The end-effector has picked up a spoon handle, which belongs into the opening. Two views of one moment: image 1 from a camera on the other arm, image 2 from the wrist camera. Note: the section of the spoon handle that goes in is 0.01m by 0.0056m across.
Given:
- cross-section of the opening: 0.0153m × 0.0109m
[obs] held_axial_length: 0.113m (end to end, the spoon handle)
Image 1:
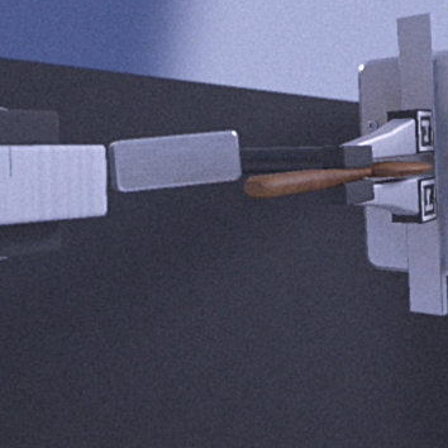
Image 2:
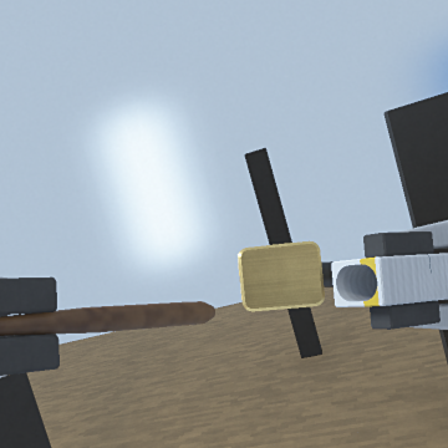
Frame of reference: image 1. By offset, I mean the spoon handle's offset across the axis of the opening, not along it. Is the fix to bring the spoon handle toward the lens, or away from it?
Toward the lens, 1.0 mm.

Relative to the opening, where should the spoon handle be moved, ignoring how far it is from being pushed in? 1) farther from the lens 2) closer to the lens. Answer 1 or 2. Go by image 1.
2

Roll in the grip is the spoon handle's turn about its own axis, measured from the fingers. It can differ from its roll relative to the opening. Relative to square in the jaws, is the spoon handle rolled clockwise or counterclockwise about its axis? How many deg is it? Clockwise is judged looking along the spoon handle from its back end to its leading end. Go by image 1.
0.0°

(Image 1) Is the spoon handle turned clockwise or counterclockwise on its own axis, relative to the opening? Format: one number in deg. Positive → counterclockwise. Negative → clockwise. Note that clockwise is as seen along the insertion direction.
-1.1

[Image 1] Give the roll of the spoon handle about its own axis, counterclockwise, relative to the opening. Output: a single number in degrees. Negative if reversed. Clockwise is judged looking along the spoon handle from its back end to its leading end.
-1.1

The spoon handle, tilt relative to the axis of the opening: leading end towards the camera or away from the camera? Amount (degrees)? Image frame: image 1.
Towards, 9.0°

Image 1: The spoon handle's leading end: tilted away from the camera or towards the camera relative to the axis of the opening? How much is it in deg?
Towards, 9.0°

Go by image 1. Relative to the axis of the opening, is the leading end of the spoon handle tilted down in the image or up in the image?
Down

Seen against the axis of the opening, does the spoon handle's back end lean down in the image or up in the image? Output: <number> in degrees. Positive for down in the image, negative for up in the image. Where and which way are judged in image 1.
-2.0
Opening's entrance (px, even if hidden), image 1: (81, 179)
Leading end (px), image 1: (253, 187)
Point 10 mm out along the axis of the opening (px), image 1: (118, 177)
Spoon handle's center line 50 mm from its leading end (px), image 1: (337, 175)
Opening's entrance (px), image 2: (356, 283)
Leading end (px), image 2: (207, 311)
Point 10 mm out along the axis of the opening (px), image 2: (331, 285)
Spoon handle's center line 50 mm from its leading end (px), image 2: (36, 323)
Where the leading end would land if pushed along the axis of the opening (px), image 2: (359, 297)
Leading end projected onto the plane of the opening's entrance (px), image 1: (79, 199)

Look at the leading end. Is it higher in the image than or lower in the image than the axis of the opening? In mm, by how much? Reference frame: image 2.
Lower, 4.3 mm
